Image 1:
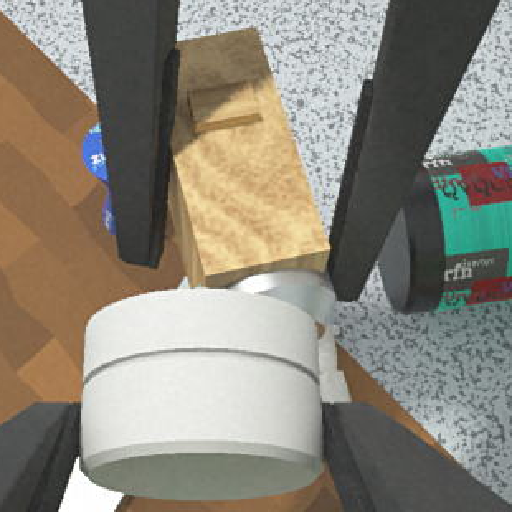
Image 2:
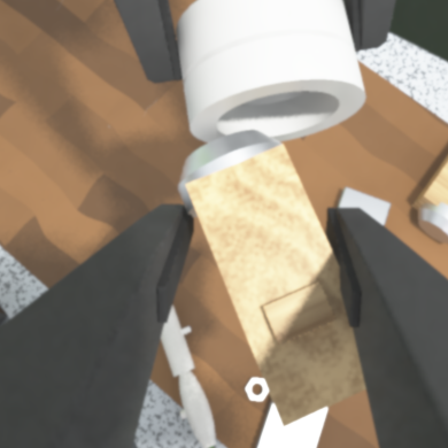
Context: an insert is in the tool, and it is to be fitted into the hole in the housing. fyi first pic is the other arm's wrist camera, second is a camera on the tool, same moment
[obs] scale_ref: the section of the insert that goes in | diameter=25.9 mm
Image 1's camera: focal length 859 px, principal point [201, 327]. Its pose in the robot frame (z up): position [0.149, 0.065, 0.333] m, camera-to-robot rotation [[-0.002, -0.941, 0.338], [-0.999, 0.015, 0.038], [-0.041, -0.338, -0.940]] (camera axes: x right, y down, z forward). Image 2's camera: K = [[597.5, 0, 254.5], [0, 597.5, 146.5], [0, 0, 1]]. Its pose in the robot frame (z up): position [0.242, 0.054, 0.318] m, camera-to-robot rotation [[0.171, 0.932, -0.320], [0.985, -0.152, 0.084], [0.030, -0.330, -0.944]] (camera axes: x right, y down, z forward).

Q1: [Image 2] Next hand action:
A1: Swing the insert's rear end 13 degrees left, pivoting on its tip. Shift the insert 13.3 mm right and 9.0 mm towards the camera. Then guide it straight in.
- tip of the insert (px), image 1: [274, 343]
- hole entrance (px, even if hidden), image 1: [201, 336]
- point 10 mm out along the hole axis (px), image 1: [201, 281]
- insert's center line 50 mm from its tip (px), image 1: [208, 117]
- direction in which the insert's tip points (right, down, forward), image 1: [0.23, 0.90, -0.38]
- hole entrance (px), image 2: [278, 116]
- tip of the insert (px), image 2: [223, 148]
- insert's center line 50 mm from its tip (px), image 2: [313, 361]
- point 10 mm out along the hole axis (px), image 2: [286, 160]
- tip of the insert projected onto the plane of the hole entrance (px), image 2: [221, 139]
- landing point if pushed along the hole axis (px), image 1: [274, 355]
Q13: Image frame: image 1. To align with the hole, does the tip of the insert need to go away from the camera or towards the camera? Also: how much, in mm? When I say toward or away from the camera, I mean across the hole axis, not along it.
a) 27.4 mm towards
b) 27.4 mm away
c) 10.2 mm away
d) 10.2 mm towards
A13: d
